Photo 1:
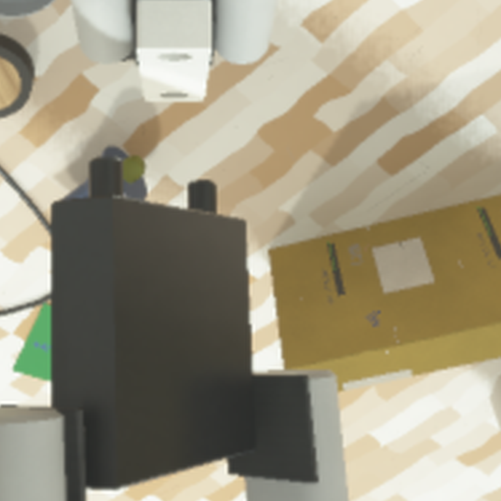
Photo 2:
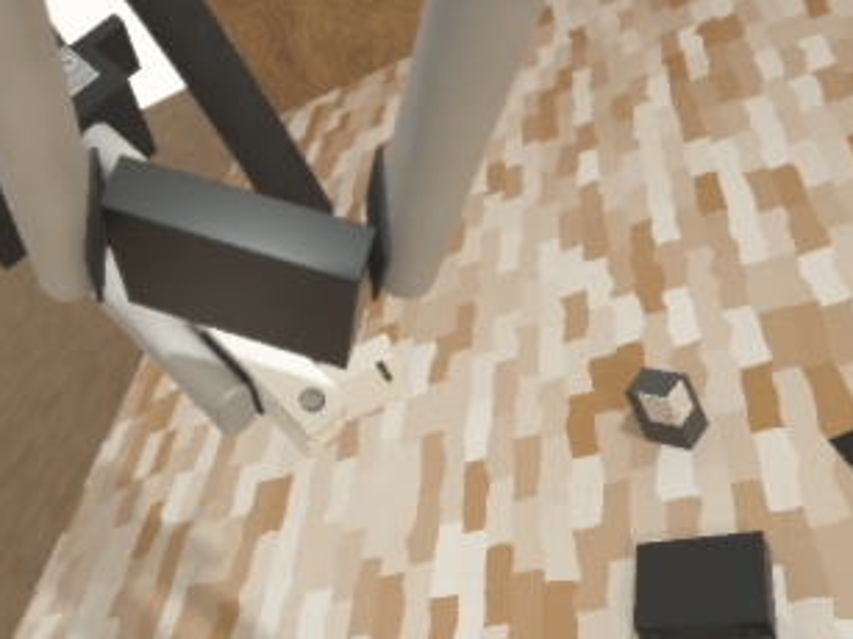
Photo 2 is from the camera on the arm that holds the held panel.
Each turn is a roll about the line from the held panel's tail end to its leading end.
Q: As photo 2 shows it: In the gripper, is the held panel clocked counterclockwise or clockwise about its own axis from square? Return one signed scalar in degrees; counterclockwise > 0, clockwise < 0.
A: -20
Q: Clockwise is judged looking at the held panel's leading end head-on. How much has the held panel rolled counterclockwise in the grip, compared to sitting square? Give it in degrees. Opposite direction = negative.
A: 20
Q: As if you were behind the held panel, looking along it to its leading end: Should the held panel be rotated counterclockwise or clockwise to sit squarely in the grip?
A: counterclockwise
